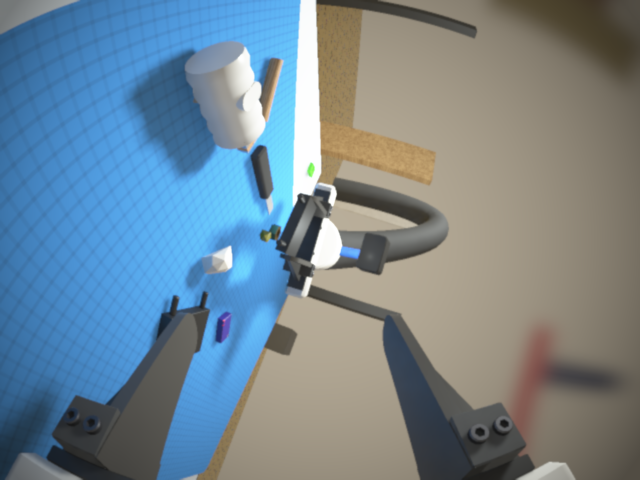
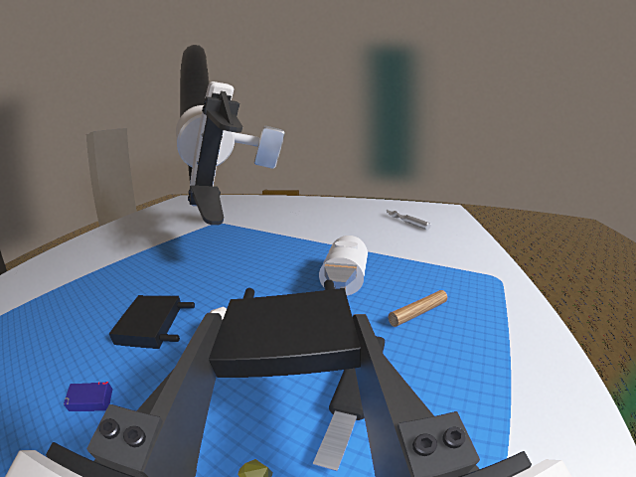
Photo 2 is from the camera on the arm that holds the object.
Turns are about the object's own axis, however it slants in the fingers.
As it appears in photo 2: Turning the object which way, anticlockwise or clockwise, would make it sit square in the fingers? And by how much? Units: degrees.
clockwise, 7.2 degrees
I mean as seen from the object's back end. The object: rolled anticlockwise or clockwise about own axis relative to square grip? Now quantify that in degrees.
anticlockwise, 7.2 degrees
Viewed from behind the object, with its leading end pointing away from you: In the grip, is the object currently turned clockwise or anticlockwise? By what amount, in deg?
anticlockwise, 7.2 degrees
